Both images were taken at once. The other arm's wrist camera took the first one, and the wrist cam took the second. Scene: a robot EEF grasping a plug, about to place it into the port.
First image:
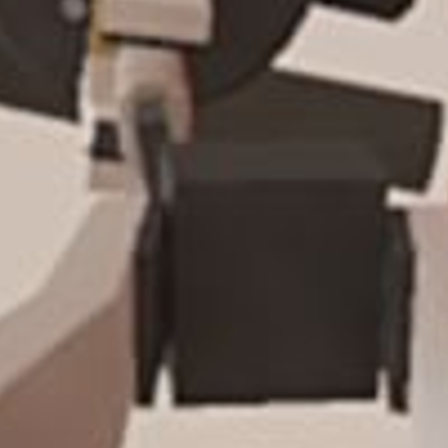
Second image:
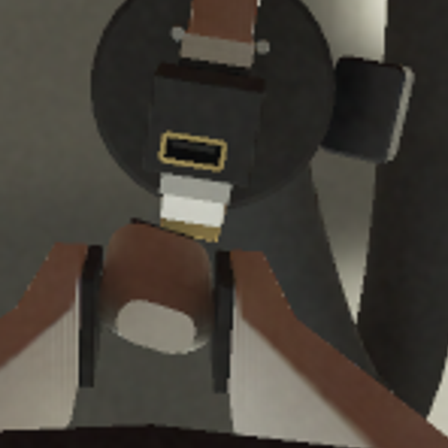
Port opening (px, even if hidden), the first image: (217,258)
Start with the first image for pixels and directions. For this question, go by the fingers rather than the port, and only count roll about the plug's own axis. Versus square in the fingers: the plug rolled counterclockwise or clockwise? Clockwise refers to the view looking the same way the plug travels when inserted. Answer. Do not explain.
Clockwise
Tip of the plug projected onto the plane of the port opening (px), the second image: (177,164)
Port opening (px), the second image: (192,151)
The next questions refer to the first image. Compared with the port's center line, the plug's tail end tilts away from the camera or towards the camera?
Towards
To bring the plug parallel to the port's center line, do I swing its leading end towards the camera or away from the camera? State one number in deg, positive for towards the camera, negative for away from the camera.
2
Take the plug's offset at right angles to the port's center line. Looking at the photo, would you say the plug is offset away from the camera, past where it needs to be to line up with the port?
Yes
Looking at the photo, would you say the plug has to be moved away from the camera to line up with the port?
No
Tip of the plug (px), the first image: (156,161)
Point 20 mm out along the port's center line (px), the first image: (200,205)
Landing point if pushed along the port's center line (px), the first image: (185,283)
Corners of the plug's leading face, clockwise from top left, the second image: (131,216), (195,237), (187,260), (123,239)
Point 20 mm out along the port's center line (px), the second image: (188,175)
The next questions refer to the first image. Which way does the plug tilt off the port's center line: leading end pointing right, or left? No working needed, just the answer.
Left
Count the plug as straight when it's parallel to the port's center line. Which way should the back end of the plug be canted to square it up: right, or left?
It should be canted left.
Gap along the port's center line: 51.2 mm
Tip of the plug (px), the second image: (159,238)
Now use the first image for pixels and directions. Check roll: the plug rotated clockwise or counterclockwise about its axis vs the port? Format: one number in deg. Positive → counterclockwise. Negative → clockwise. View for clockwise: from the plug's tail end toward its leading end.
-10
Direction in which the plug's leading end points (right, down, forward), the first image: [0.09, 0.37, -0.93]
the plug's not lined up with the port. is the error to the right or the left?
to the left
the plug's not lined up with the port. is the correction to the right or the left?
to the right
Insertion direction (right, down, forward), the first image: [0.15, 0.31, -0.94]
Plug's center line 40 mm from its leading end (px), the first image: (154,82)
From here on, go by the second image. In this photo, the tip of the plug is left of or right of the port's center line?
Left
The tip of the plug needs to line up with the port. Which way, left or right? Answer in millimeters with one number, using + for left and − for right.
-3.3
